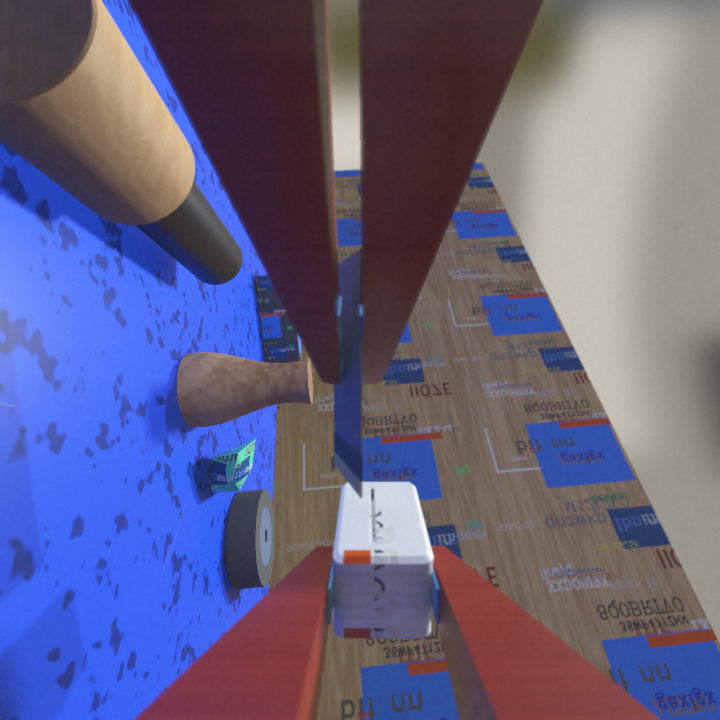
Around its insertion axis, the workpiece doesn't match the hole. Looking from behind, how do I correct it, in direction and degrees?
Clockwise by 18°

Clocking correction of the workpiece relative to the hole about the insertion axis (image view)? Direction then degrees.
CW 18 deg

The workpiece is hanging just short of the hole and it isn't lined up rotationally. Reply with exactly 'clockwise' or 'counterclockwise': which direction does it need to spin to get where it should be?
clockwise

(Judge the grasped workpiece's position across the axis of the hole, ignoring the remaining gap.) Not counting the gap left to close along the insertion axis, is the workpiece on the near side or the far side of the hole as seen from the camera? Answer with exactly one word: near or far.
near

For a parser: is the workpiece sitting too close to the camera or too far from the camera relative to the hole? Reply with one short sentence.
It is too close to the camera.

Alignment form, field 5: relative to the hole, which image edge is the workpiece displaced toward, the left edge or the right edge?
Left edge

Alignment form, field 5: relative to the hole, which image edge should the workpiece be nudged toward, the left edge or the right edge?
Right edge

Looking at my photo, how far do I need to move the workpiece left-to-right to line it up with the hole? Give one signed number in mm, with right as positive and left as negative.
+7 mm

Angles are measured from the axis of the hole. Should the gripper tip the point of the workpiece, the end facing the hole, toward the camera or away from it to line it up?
Away from it

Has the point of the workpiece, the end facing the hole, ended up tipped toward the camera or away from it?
Toward the camera

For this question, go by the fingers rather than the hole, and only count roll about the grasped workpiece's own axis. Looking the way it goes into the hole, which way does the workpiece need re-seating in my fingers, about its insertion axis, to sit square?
Clockwise

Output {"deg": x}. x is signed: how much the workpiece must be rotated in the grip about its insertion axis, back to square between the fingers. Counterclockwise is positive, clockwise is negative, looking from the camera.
{"deg": -18}

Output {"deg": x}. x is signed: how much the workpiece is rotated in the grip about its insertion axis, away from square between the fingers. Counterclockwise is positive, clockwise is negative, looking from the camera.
{"deg": 18}
